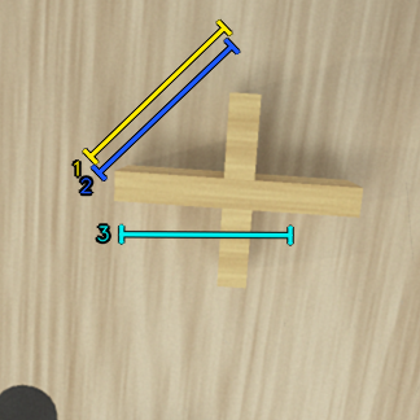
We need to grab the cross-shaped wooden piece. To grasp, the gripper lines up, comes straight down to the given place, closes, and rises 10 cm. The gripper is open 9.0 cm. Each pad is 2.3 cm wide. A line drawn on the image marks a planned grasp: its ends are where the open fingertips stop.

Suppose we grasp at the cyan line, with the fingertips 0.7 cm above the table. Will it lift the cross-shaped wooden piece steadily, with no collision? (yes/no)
yes
